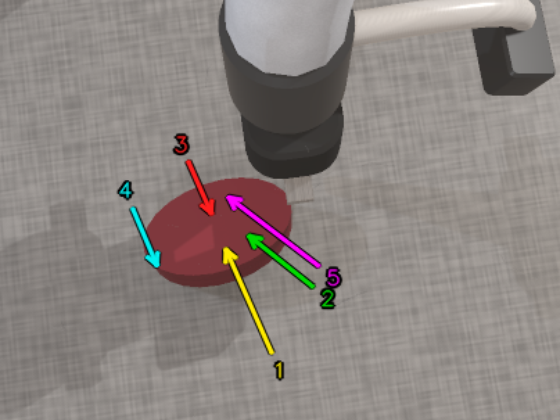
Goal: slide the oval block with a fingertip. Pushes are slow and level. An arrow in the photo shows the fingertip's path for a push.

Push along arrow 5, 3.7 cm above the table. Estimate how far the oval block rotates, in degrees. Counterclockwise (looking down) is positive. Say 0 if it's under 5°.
36
